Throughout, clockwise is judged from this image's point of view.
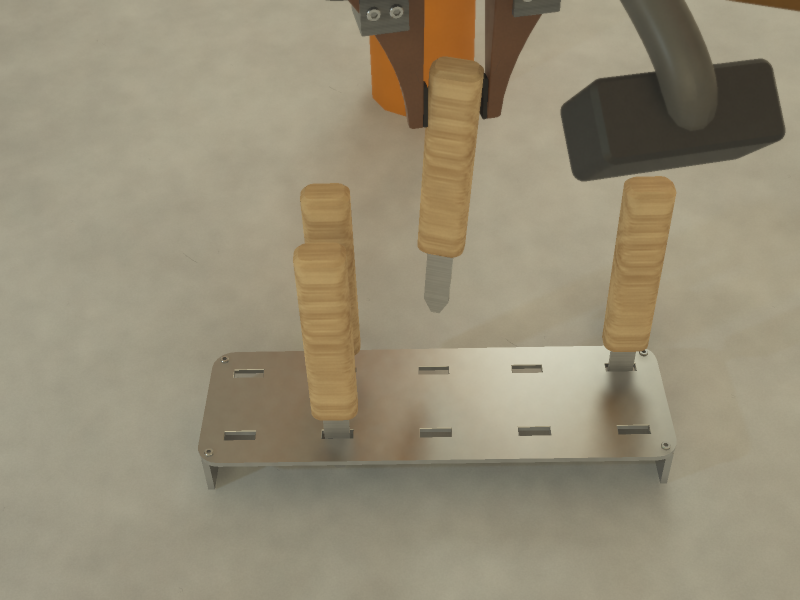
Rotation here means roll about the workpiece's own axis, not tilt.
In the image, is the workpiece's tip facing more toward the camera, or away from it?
away
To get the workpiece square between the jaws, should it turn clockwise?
no
